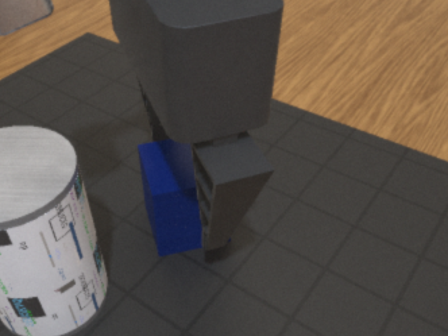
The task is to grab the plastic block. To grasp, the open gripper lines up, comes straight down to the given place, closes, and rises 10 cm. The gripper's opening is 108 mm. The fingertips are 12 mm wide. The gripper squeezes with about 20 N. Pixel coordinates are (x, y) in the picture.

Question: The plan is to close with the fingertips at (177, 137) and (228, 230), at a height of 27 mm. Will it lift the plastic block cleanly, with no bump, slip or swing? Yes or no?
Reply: Yes
